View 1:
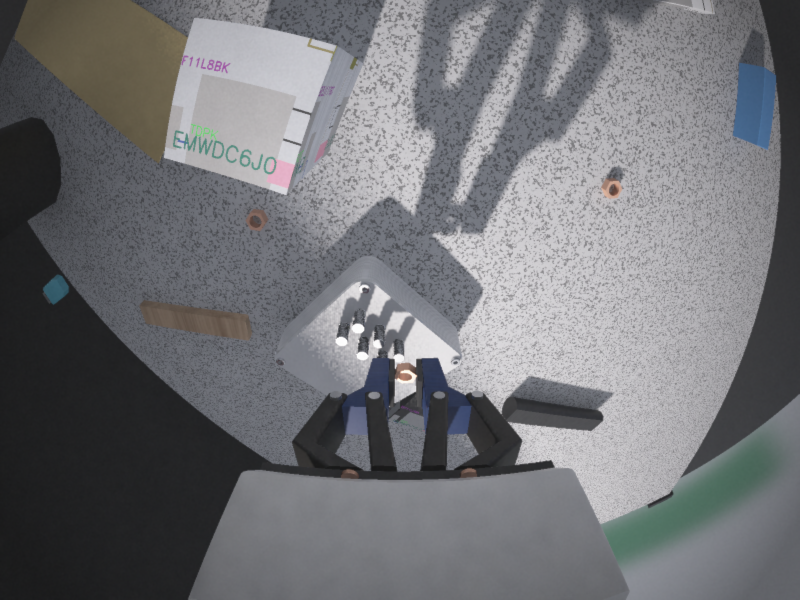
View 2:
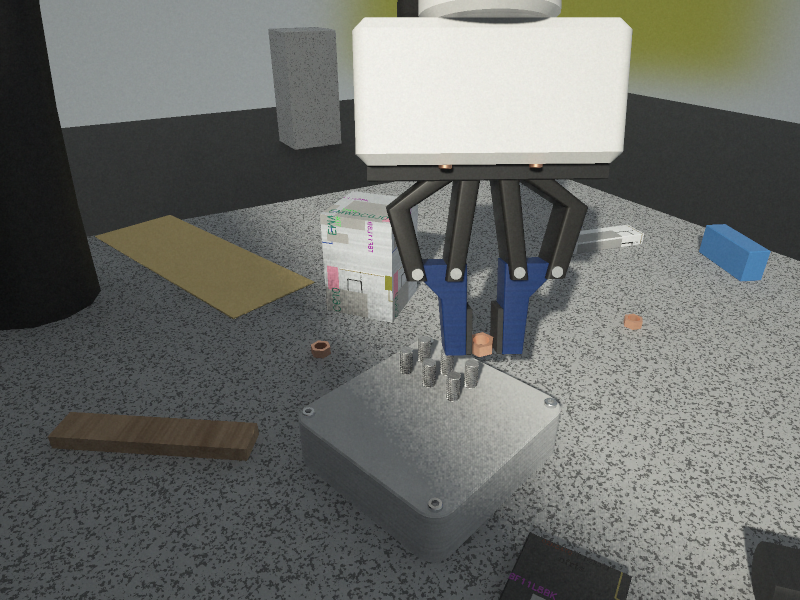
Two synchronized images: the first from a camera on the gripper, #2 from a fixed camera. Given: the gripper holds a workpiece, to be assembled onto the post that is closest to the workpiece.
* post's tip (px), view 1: (398, 358)
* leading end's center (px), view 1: (405, 368)
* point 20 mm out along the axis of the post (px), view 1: (398, 389)
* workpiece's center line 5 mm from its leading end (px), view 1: (405, 376)
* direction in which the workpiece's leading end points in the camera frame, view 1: [0.07, -0.64, 0.77]
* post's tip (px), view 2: (472, 362)
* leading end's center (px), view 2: (481, 349)
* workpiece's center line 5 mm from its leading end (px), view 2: (481, 340)
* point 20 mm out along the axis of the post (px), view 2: (474, 323)
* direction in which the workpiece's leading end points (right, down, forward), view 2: [0.06, 0.84, 0.54]
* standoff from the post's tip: 6.9 mm
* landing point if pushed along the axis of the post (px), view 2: (479, 362)
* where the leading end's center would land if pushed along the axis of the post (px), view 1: (405, 358)
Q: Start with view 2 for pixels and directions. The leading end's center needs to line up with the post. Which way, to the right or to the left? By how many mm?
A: left, 3.4 mm
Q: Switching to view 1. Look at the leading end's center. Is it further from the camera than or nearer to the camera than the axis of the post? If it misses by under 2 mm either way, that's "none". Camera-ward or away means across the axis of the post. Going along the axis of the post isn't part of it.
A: none
